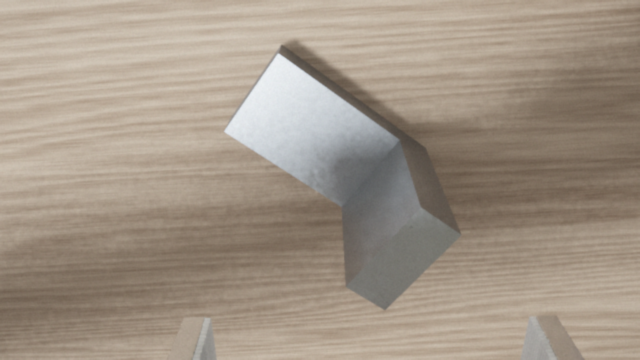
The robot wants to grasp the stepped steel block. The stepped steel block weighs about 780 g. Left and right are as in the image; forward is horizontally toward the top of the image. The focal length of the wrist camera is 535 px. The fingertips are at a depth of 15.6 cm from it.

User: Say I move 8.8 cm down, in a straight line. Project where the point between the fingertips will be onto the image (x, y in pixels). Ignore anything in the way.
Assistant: (354, 193)

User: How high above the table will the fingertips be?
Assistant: 2.4 cm

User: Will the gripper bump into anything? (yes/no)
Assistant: no
